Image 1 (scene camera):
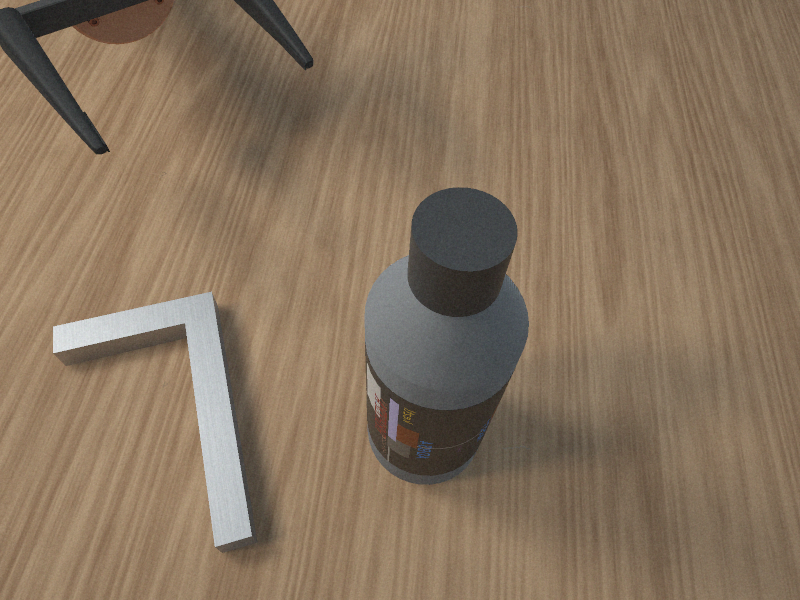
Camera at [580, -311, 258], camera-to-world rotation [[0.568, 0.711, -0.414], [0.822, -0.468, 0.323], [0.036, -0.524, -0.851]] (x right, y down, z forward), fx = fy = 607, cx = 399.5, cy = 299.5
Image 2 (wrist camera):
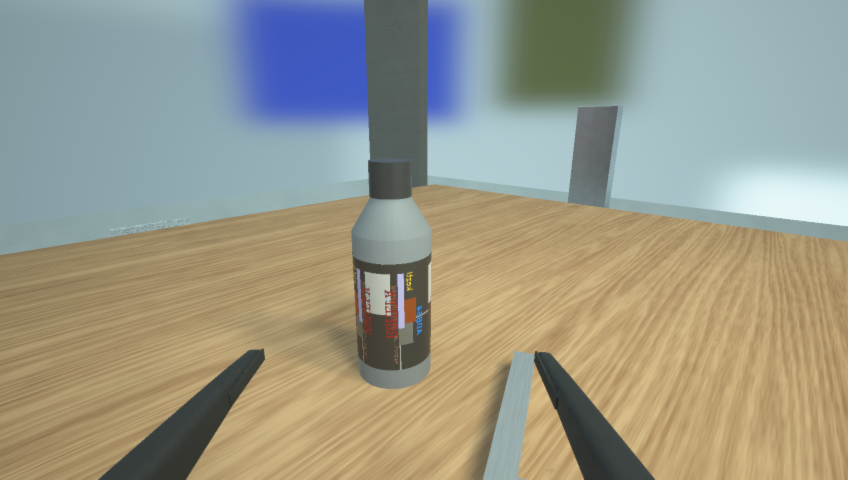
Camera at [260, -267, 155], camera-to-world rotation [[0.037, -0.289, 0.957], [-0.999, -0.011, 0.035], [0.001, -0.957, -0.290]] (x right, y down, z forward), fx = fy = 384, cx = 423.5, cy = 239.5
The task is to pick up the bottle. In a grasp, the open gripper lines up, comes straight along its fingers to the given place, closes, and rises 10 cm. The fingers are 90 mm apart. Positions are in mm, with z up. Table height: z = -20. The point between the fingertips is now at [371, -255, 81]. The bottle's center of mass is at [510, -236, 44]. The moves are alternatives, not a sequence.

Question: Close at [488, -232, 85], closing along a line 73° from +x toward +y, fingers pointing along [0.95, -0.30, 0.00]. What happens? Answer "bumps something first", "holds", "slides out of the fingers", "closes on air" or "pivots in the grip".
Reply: slides out of the fingers

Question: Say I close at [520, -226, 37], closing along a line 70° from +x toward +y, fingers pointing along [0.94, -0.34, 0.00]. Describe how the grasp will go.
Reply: It's held firmly, and lifts cleanly.

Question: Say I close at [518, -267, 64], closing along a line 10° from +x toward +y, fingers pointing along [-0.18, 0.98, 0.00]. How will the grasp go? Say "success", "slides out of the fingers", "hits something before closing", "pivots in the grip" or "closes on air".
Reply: closes on air

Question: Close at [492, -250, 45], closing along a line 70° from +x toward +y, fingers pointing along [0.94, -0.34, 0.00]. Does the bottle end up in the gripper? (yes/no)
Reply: no

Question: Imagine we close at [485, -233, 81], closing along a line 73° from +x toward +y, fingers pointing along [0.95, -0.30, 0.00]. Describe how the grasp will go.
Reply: It slips out as the fingers close.

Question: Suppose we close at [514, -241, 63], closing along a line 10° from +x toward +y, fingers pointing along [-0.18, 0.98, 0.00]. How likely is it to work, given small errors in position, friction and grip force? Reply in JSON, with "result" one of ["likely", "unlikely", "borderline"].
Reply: {"result": "likely"}

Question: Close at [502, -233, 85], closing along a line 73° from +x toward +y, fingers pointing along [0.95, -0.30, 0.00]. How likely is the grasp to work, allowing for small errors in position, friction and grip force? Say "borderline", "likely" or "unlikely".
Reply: borderline

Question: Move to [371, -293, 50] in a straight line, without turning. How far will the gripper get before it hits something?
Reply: All the way
